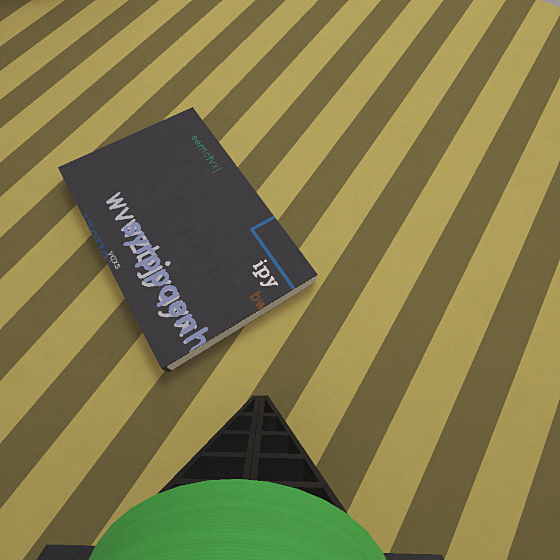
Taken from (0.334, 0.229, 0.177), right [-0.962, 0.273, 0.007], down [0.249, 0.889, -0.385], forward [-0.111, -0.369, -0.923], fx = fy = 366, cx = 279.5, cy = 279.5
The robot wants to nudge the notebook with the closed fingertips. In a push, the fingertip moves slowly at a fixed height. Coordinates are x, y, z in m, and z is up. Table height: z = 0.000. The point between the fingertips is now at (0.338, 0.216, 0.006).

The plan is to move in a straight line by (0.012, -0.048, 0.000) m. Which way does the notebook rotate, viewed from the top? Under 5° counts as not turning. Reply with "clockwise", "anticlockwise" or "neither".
neither

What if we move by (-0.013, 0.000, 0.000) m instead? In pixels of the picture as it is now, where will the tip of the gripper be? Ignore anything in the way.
(288, 395)

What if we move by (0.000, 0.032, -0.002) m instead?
(280, 482)
